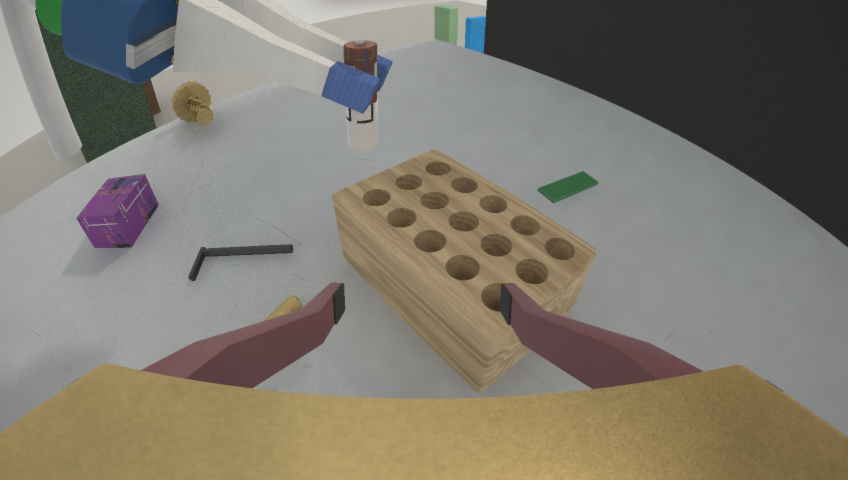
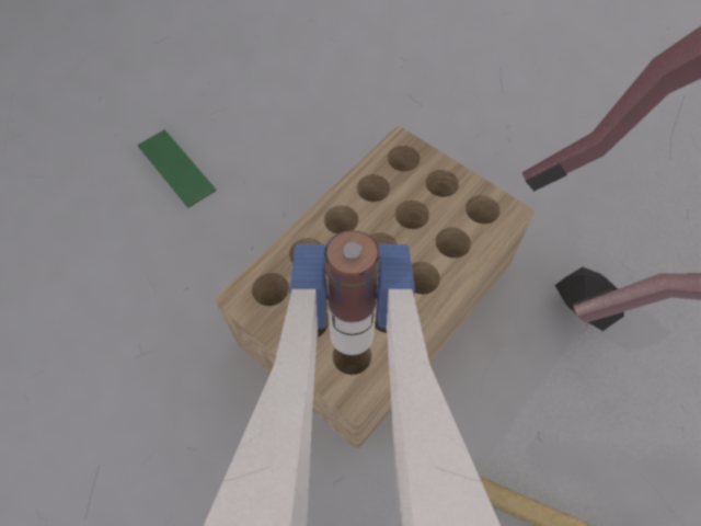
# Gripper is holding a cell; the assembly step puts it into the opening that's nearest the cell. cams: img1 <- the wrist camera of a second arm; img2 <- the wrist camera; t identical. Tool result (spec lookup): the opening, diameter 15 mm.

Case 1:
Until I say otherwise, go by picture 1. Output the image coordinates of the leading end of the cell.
(362, 143)
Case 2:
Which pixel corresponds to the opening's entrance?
(376, 197)
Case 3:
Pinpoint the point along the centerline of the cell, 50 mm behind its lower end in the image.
(360, 44)
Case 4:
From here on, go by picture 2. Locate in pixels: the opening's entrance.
(352, 355)
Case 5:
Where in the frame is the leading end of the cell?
(352, 334)
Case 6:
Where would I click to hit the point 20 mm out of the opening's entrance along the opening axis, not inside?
(351, 336)
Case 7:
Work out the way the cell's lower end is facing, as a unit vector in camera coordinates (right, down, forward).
[0.00, 0.54, 0.84]
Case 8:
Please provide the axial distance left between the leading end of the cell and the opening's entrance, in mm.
33 mm
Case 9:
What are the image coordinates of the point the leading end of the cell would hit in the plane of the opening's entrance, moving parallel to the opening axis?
(353, 366)
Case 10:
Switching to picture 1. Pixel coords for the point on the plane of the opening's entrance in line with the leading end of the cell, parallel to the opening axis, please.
(368, 197)
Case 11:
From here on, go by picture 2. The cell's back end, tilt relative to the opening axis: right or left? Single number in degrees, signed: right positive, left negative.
1
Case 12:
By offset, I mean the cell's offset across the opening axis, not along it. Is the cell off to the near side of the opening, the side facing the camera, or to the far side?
near
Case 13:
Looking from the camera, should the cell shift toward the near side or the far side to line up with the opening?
Far side
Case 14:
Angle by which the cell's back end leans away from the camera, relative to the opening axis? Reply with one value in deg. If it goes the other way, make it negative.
3
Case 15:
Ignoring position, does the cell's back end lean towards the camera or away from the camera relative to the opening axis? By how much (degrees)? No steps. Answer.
away, 3°
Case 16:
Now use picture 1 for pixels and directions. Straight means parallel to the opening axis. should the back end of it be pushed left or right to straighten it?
left
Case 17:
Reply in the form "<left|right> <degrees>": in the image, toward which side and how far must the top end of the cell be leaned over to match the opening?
left 3
